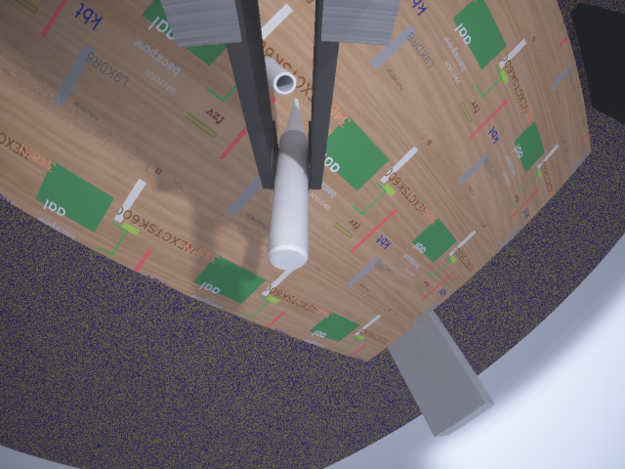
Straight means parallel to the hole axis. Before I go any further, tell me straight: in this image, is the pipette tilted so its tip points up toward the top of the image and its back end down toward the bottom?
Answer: Yes
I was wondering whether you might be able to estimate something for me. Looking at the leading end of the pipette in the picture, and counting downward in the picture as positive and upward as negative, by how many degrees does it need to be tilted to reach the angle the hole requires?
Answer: +12°
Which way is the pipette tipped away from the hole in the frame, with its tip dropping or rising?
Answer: rising
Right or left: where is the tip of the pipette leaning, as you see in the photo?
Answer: right
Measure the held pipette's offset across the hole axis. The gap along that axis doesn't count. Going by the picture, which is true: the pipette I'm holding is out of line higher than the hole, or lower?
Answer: lower
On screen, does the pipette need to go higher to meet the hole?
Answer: Yes
